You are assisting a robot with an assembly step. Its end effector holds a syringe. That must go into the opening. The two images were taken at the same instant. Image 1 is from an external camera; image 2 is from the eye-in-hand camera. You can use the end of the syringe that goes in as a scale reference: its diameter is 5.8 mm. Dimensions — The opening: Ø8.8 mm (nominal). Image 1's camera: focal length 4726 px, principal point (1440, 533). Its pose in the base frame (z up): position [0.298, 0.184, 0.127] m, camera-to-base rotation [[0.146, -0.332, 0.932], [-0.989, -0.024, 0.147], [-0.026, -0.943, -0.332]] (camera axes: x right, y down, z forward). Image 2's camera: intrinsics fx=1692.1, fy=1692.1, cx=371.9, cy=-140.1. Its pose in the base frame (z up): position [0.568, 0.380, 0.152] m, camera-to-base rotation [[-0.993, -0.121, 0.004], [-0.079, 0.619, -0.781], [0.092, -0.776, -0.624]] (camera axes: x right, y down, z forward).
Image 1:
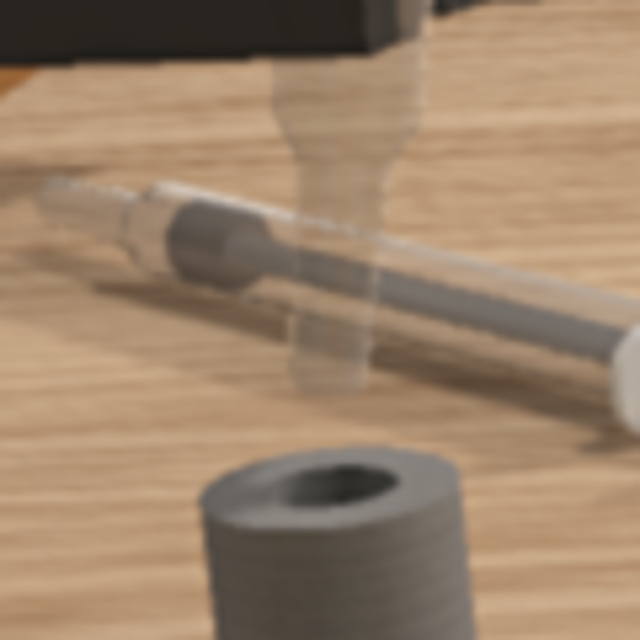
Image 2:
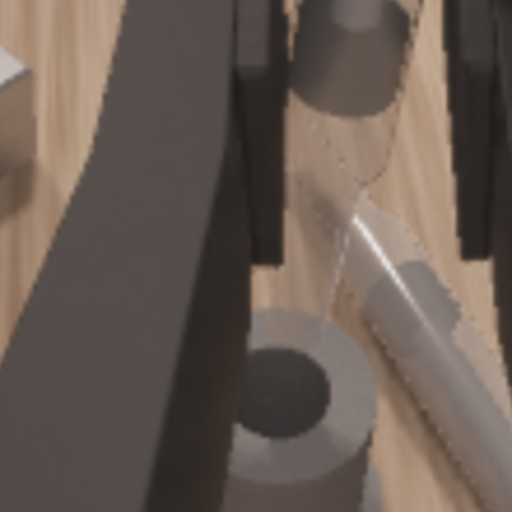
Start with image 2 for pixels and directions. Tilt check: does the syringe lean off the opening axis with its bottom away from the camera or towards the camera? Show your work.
If it were straight, the syringe would be seen about 36° from end-on
It's seen about 47° from end-on
Its tail end leans 47 - 36 = 11° away from the camera, so its bottom points towards the camera
So: Towards
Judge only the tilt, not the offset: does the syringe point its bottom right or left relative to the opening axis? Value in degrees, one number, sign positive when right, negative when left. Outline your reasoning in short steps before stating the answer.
Bottom at (294, 329)
20 mm back along its center line: (333, 129)
If it were straight, that would be at (312, 163)
The difference has a component of 18.1 px right
At about 13.61 px/mm, that's 18.1 / 13.61 = 1.3 mm
Its tail end leans asin(1.3 / 20) = 4° that way, so its bottom points left
So: -4
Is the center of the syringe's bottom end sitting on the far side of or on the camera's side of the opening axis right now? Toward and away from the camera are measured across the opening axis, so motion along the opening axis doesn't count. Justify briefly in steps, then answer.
Image 2: bottom at (294, 329), opening at (277, 391)
Image 1: bottom at (327, 382), opening at (330, 486)
Let g be the gap along the axis, d the offset away from image 2's camera, and s the offset to the right in image 2
s ≈ 0.8 mm
In image 2 it looks 4.8 mm out along the axis: 0.56 g + 0.83 d = 4.8
In image 1 it looks 6.6 mm out along the axis: 0.95 g - 0.11 d - 0.29 s = 6.6
Solving: g = 7.3 mm, d = 0.9 mm
So: Far side
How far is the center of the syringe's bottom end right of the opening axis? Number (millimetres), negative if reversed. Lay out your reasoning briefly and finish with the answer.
Bottom at (294, 329), opening at (277, 391)
Gap along the axis ≈ 7.3 mm
Pushed straight in, it lands at (289, 383)
Its miss has a component of 10.3 px right
Scale that way ≈ 12.15 px/mm
Offset = 10.3 / 12.15 = 0.8 mm
So: 0.8
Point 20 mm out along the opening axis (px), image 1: (297, 185)
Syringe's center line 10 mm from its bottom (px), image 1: (338, 237)
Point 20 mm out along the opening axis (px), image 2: (293, 236)
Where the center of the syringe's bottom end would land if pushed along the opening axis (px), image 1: (339, 490)
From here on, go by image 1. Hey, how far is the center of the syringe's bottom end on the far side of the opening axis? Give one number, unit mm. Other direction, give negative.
-1.1
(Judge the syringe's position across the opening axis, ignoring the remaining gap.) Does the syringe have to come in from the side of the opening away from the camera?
No
